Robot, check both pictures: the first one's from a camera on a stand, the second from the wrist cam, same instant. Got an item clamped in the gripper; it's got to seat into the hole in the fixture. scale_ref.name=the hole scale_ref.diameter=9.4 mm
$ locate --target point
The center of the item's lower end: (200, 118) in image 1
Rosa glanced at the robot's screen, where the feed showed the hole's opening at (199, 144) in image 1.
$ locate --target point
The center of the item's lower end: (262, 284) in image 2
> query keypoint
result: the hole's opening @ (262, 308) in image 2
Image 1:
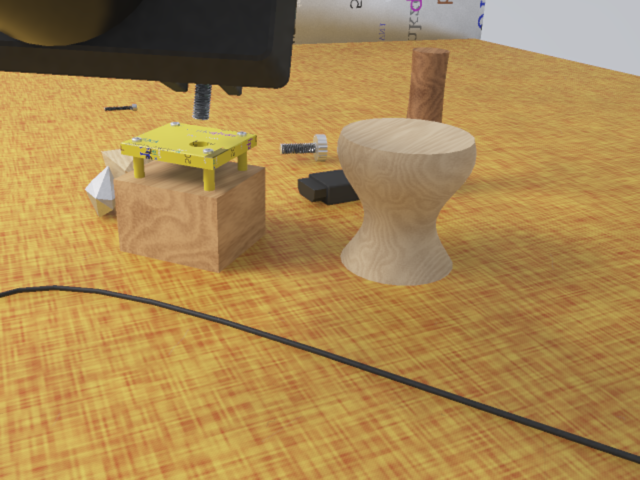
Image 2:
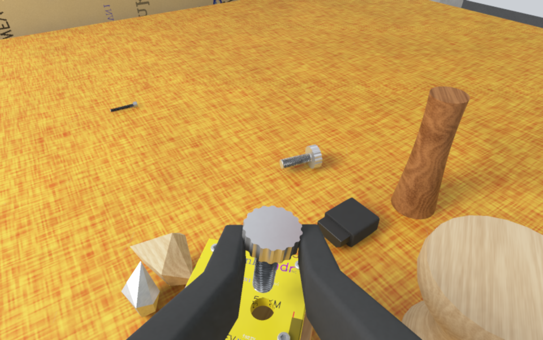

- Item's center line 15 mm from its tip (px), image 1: (203, 86)
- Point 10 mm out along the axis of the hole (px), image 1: (198, 123)
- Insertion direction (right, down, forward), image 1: [-0.04, 0.91, 0.41]
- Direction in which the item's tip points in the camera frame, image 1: [-0.16, 0.90, 0.41]
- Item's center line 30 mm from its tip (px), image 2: (272, 230)
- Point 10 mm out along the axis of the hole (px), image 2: (261, 294)
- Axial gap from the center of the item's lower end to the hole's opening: 1.18 cm
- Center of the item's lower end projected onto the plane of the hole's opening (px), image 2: (263, 301)
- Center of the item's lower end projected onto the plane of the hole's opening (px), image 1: (201, 142)
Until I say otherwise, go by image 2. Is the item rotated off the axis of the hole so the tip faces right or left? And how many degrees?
Left, 7 degrees
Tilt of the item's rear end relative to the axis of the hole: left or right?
Right
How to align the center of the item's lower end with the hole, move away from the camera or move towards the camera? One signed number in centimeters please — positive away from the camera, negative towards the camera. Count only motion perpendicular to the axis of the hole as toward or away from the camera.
-0.30
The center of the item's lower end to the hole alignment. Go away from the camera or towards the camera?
Towards
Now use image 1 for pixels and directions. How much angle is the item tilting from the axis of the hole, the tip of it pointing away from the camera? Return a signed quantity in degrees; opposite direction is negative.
2
